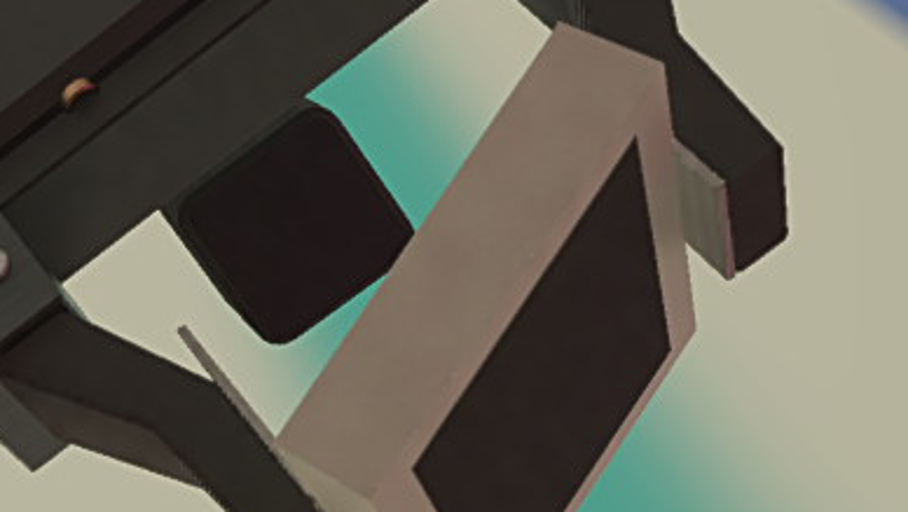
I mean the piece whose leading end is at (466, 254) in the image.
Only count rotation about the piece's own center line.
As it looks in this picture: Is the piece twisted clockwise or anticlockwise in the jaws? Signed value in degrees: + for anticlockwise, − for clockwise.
20
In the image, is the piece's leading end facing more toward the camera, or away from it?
toward
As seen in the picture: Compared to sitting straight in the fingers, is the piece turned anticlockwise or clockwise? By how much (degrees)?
anticlockwise, 20°
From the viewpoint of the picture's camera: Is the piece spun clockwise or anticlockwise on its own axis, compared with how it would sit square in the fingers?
anticlockwise
